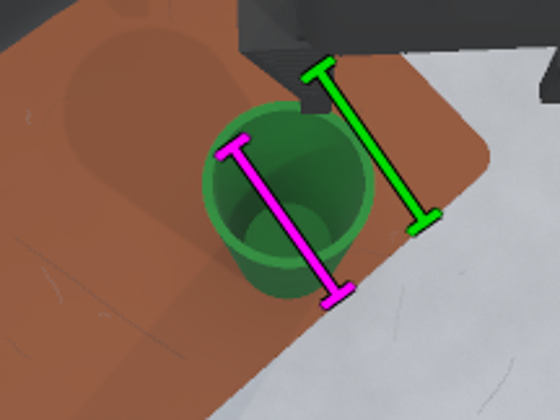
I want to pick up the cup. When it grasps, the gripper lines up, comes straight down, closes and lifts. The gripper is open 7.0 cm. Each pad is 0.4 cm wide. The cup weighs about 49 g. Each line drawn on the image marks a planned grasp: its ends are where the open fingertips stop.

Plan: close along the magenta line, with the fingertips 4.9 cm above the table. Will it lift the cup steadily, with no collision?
Yes.
